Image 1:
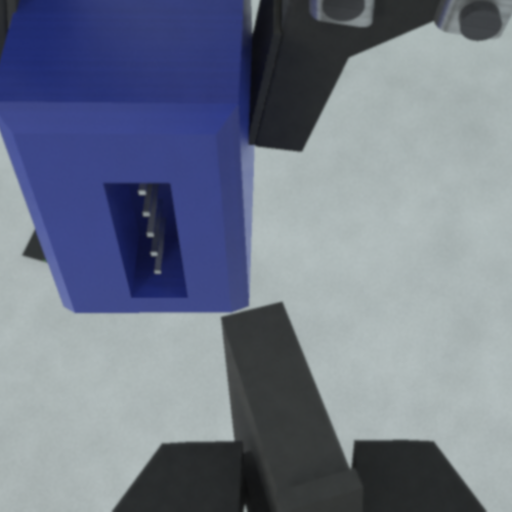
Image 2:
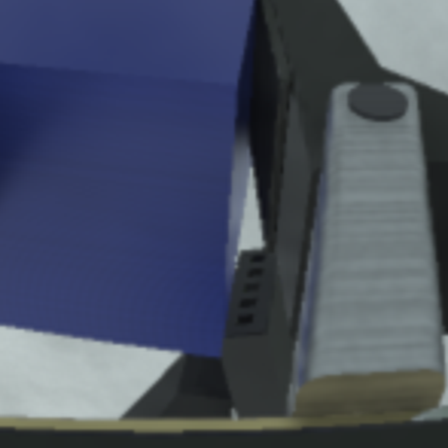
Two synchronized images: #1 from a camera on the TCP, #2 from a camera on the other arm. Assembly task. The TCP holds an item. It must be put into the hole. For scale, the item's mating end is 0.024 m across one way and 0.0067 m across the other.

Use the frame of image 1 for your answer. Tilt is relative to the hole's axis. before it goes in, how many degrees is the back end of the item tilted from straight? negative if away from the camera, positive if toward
+16°
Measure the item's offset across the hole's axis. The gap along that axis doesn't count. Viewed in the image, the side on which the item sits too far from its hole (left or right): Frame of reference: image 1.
Right
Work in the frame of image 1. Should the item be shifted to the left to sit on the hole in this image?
Yes
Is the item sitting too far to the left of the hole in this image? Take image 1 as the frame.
No
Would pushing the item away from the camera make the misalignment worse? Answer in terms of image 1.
Yes
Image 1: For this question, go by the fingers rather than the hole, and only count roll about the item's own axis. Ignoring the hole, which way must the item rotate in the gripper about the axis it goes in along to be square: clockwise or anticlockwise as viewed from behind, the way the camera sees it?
clockwise
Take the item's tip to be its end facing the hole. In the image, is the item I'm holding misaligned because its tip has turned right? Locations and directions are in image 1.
No
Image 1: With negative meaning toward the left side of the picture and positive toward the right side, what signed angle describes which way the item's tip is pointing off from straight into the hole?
-15°
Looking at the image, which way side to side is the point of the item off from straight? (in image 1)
Left
